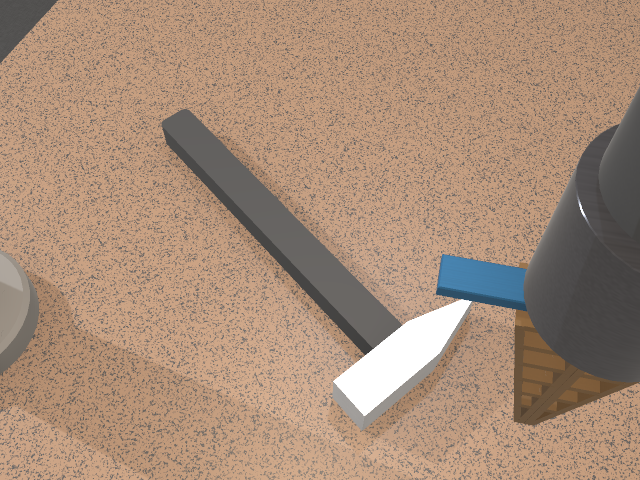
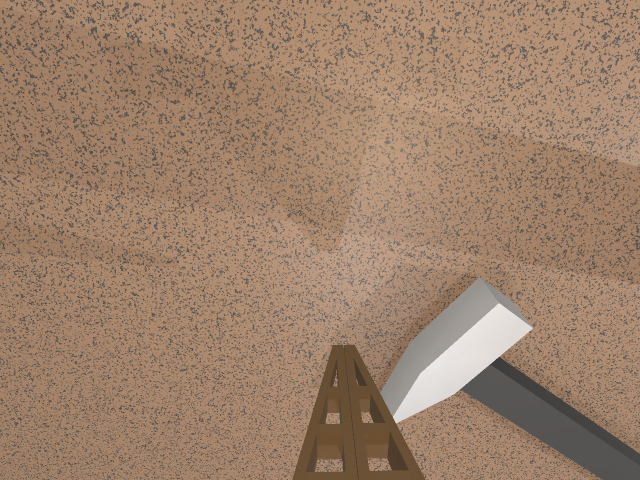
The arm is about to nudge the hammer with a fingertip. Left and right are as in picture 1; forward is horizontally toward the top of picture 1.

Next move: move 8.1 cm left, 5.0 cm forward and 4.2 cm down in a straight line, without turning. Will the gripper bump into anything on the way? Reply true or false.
true
